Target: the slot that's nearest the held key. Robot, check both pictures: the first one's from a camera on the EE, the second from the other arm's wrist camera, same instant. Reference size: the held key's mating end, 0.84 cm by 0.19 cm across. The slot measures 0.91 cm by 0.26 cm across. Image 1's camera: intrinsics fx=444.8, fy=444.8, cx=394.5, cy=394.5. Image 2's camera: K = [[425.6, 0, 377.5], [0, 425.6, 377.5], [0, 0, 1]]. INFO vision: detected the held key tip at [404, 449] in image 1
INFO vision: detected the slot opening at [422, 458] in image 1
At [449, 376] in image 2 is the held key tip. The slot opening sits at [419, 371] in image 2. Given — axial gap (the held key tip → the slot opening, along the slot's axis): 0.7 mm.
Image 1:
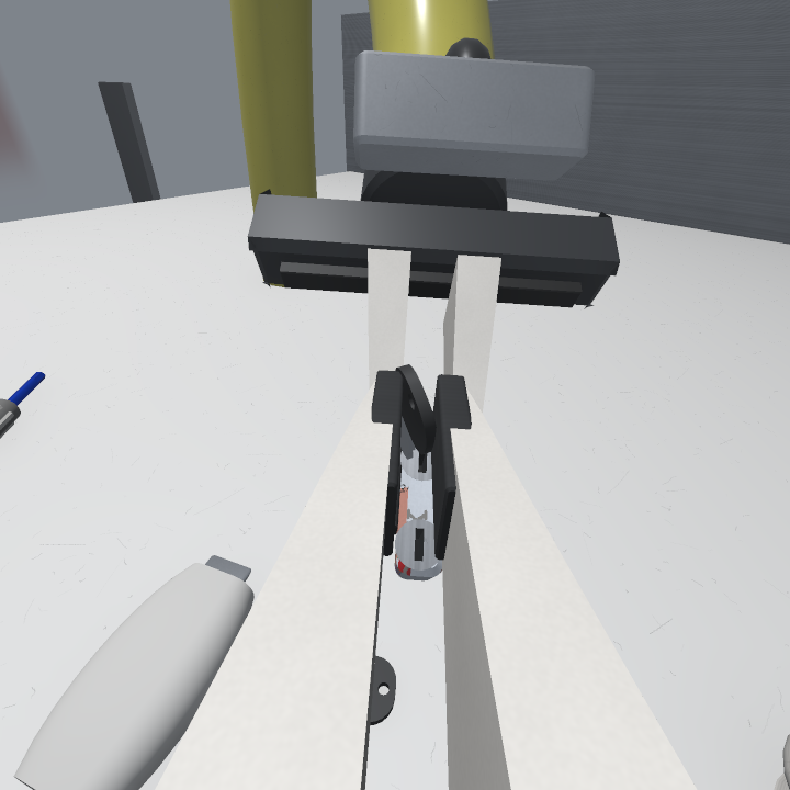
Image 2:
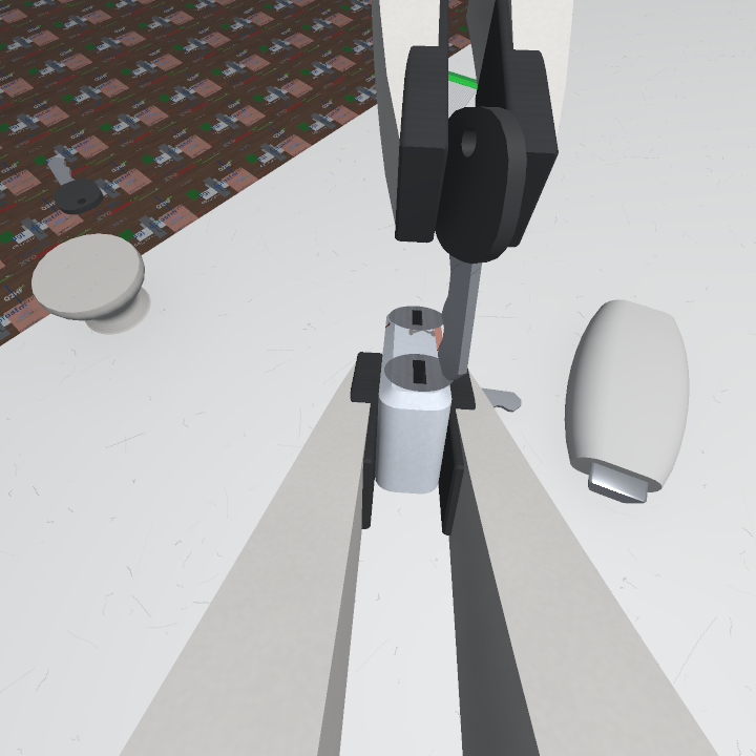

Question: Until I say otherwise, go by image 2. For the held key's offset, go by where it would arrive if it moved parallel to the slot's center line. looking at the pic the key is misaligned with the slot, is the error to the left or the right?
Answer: to the right

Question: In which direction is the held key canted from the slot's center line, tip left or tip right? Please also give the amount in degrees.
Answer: 1.8° right

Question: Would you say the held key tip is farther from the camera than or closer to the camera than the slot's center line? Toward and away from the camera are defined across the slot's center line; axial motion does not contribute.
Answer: closer

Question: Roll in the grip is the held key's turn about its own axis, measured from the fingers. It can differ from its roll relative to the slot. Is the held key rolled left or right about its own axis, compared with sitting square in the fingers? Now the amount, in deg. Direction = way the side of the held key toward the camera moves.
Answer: 23.9° right

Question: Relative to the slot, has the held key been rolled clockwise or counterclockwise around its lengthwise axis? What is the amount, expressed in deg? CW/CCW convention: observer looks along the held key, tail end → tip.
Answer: 23.9° counterclockwise

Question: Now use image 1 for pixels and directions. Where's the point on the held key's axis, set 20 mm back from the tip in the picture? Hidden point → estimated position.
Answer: [409, 428]

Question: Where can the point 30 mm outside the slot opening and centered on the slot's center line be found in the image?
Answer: [432, 424]

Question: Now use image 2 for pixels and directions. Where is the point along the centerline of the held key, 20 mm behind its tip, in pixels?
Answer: [461, 278]

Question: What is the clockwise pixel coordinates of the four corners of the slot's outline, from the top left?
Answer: [412, 359], [425, 360], [426, 384], [413, 383]

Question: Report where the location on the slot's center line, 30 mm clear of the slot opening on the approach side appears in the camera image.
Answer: [435, 218]

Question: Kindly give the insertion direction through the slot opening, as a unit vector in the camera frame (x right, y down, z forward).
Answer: [-0.04, 0.84, 0.54]

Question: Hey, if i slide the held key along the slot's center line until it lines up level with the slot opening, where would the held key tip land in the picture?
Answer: [449, 379]

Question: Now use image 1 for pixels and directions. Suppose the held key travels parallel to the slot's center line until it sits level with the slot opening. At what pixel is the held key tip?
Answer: [404, 450]
